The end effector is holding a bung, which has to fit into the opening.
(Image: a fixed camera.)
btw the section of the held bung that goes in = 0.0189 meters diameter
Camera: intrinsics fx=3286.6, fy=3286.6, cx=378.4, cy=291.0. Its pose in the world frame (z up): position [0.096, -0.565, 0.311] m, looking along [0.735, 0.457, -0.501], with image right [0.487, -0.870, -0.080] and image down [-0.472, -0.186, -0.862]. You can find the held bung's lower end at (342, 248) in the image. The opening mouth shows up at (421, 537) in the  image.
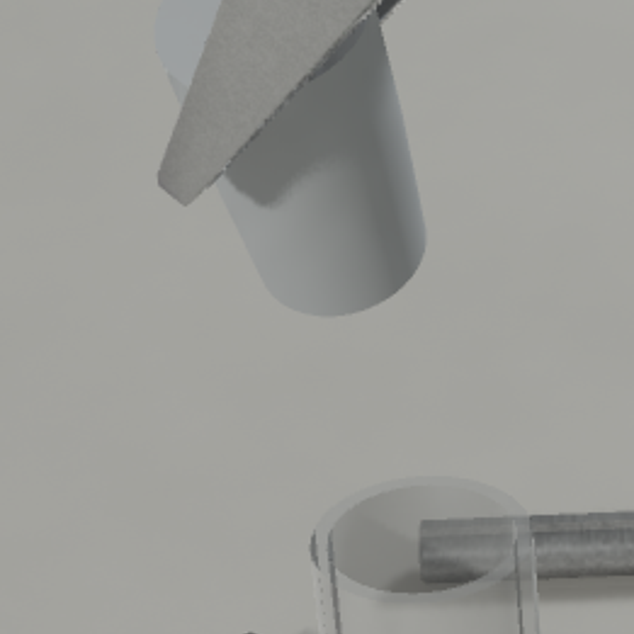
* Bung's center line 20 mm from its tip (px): (296, 113)
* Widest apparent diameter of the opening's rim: 189 px
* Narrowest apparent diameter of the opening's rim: 107 px
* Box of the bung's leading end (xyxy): [258, 181, 426, 316]
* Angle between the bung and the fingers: 38°
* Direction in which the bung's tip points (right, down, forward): [0.20, 0.61, 0.76]
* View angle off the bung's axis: 41°
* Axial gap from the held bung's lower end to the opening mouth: 32 mm
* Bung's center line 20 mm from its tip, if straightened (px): (323, 63)
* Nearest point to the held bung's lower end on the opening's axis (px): (397, 264)
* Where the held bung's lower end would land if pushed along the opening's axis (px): (368, 518)

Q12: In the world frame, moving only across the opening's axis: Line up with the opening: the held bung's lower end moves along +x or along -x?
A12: -x

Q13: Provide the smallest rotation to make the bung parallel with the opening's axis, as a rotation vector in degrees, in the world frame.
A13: [-3, 22, 0]

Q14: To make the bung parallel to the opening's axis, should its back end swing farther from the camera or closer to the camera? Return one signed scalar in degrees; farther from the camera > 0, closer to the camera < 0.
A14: +20

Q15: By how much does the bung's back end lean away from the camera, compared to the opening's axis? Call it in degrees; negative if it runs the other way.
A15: -20

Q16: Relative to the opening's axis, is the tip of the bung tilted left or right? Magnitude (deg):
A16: Right, 8°

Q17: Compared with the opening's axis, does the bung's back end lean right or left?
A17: Left

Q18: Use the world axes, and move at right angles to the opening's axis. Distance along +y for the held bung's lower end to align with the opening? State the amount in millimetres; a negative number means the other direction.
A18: -7

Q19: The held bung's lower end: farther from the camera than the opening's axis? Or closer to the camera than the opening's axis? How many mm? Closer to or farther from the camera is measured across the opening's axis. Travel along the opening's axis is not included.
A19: Farther, 4 mm

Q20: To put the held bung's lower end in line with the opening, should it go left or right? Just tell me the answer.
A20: Right

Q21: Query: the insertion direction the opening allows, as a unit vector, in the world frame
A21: [0.00, 0.00, -1.00]
